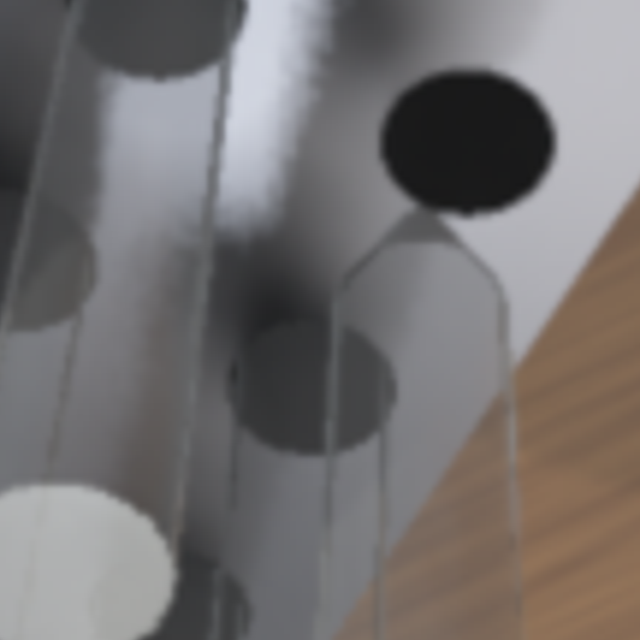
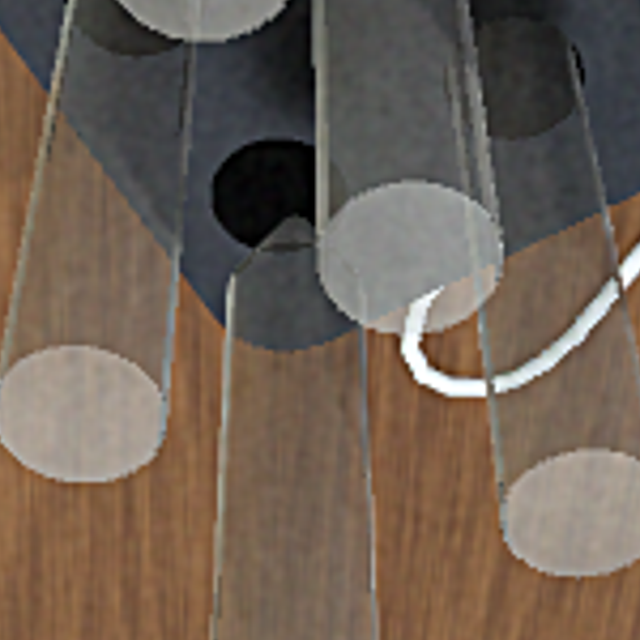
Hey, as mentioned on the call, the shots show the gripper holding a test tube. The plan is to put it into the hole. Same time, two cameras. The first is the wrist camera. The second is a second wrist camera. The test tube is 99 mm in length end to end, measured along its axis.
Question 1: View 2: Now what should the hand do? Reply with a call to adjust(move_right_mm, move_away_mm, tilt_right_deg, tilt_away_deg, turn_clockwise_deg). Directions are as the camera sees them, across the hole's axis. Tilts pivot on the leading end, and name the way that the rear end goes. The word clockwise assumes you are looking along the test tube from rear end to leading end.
adjust(-1.4, 2.8, 0, 0, 0)
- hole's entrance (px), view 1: (467, 143)
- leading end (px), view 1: (420, 225)
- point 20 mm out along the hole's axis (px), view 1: (472, 323)
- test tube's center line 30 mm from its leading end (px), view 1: (420, 539)
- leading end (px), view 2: (295, 229)
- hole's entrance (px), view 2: (278, 196)
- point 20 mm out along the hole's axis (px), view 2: (276, 336)
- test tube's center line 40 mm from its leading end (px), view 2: (294, 563)
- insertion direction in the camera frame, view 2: [0.00, -0.47, 0.88]
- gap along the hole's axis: 0.0092 m
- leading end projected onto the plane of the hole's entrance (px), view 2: (295, 169)
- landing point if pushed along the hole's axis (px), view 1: (420, 146)
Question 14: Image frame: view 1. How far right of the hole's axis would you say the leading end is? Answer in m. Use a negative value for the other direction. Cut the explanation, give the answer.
-0.0031
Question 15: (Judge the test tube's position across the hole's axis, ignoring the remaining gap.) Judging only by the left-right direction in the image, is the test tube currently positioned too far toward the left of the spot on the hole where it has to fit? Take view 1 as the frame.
Yes
